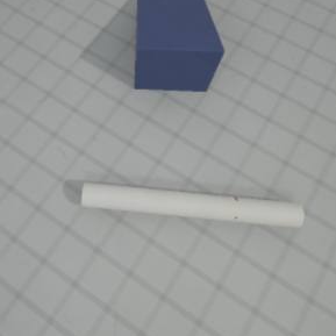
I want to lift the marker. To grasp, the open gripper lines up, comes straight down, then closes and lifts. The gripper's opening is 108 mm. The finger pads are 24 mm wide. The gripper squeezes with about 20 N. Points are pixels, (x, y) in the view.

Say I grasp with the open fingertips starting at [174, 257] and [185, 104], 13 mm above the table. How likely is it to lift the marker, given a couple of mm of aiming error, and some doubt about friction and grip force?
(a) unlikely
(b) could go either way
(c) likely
b
